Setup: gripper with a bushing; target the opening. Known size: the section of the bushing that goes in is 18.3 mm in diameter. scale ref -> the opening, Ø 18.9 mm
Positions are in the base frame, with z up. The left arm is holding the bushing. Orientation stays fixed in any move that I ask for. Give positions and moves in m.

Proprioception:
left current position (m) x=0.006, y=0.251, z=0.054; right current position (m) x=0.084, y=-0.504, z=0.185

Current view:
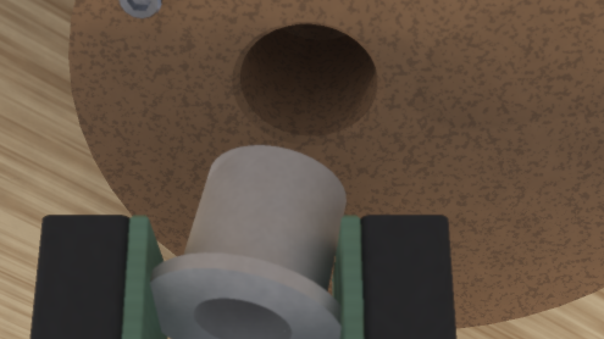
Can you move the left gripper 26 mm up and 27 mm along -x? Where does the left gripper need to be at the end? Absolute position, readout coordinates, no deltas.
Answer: x=-0.021, y=0.251, z=0.080
